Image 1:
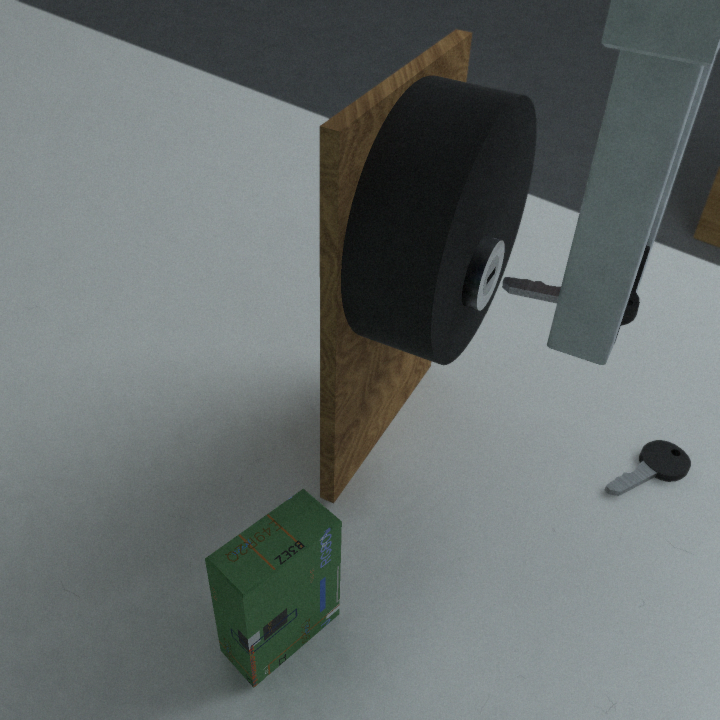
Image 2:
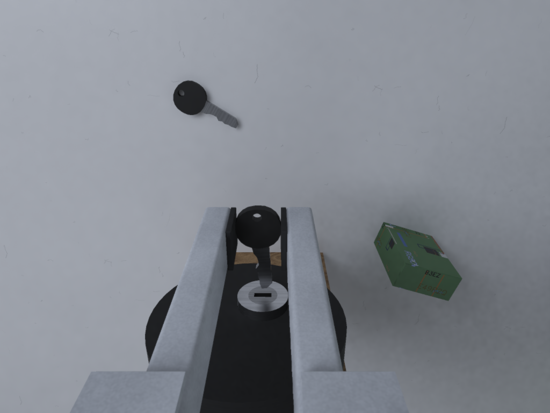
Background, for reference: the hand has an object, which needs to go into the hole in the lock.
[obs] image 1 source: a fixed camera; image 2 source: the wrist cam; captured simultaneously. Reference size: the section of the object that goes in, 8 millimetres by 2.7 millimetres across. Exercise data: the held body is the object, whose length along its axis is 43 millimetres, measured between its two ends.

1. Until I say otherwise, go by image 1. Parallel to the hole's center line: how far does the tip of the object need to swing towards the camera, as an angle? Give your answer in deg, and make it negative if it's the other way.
-1
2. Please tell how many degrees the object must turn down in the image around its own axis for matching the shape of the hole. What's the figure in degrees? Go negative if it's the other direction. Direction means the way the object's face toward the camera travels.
0
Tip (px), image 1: (503, 282)
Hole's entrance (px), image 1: (491, 275)
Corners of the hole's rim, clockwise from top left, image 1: (495, 266), (494, 273), (485, 285), (487, 278)
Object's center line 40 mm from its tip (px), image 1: (627, 307)
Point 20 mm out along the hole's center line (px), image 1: (548, 293)
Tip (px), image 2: (264, 286)
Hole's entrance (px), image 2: (262, 295)
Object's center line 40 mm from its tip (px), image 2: (256, 213)
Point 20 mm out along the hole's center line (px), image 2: (262, 259)
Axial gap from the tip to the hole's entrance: 4.7 mm
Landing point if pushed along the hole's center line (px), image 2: (264, 294)
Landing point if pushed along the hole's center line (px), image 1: (490, 277)
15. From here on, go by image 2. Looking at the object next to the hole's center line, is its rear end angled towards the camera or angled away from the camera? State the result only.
Towards
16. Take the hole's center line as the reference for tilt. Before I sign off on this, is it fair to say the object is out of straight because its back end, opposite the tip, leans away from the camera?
No
